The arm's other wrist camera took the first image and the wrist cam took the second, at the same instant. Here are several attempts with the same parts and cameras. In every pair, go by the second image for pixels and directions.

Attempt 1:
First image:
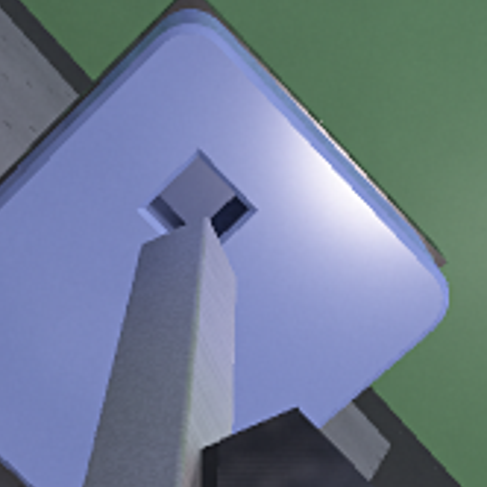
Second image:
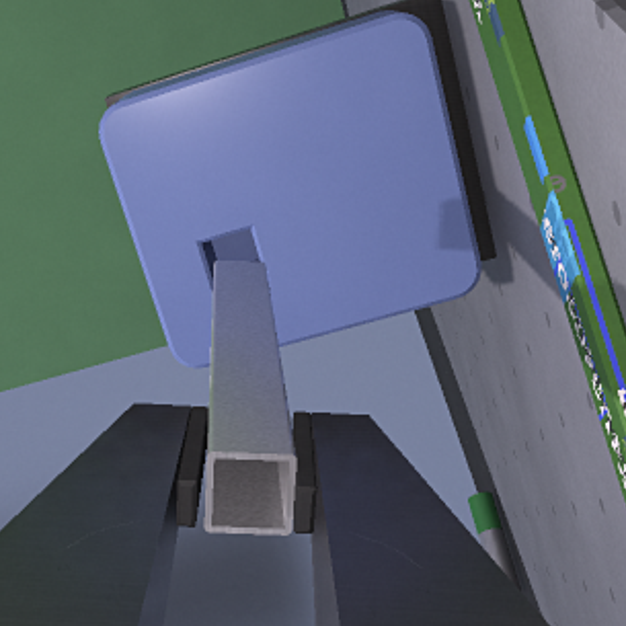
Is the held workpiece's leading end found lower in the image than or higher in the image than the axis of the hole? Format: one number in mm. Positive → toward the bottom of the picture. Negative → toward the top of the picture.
-1

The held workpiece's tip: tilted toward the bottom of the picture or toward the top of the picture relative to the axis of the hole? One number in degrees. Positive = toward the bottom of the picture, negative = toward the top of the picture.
0.7

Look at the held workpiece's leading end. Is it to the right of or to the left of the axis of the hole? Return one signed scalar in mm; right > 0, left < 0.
2

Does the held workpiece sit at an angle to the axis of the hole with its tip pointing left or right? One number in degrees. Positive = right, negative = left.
-2.4

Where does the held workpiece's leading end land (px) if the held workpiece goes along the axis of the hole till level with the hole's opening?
(242, 255)

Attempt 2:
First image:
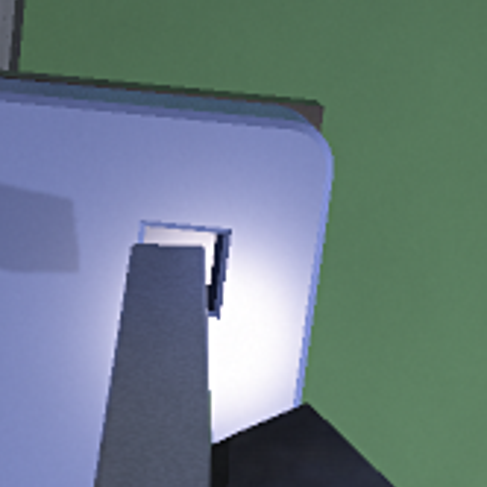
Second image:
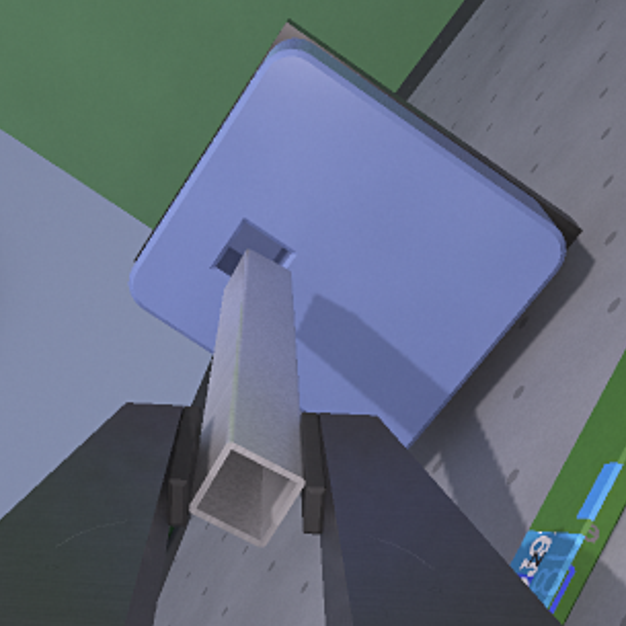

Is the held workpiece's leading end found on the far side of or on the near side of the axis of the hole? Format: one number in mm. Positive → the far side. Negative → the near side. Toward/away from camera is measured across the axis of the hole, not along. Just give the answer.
1

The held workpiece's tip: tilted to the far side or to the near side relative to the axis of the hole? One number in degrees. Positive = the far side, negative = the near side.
2.7

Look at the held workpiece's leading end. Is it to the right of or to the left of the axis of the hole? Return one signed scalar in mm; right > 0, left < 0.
2

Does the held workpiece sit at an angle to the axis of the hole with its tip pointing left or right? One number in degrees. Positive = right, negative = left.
-2.3

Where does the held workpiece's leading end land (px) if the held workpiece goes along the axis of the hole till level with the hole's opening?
(260, 267)
